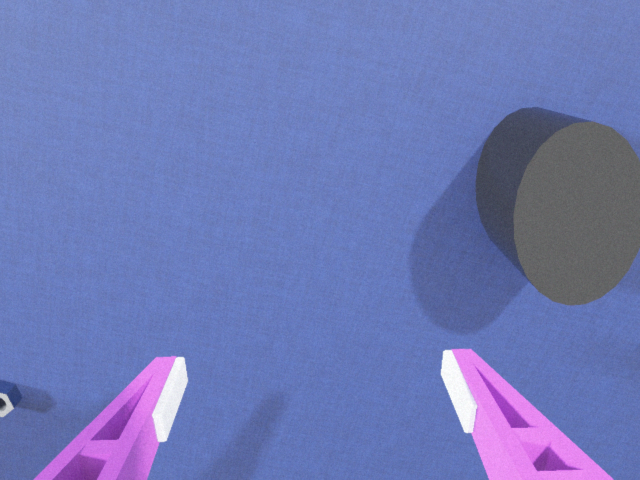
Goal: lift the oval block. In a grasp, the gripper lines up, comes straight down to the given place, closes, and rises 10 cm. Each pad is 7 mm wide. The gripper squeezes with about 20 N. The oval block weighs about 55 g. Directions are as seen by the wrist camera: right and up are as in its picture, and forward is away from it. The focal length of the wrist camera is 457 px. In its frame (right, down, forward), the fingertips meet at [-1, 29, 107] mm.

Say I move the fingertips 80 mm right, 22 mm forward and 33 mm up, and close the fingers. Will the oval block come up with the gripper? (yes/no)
no
